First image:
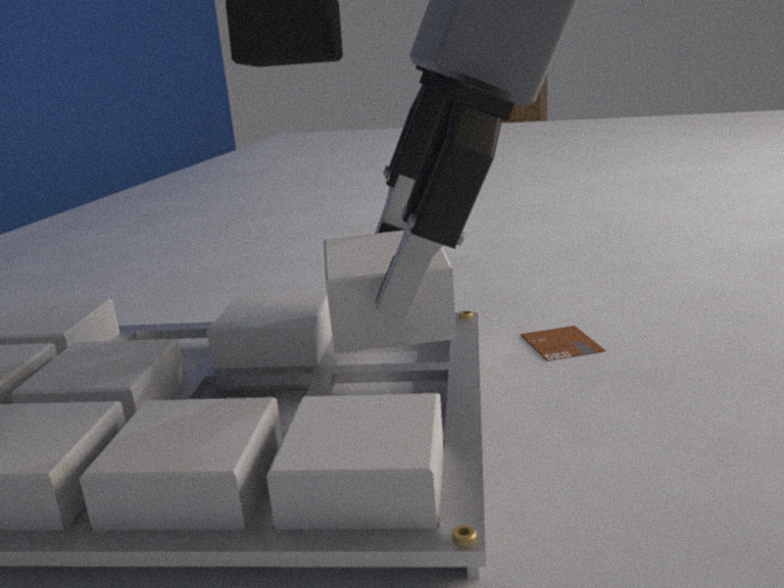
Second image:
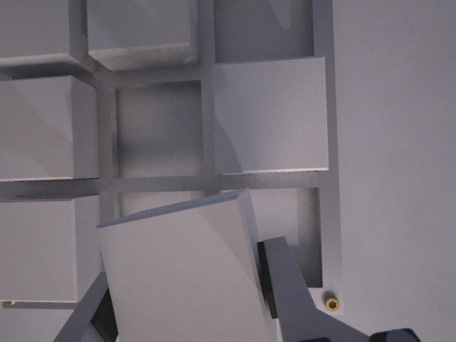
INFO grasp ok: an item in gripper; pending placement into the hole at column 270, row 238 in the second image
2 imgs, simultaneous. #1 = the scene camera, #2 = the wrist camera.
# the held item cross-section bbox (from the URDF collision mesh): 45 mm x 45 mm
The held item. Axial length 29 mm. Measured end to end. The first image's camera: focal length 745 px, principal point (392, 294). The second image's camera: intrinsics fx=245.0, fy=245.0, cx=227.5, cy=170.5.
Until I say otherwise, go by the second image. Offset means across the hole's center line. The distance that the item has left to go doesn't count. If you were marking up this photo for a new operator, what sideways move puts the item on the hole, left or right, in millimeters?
Right, 26.1 mm
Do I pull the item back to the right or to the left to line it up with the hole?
right
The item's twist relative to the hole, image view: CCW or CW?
CCW
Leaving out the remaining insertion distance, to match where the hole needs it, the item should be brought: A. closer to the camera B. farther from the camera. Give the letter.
A
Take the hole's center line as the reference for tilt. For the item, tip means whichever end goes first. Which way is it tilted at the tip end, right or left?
right
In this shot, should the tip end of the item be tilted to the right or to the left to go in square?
It should be tilted to the left.
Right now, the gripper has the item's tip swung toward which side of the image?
Right
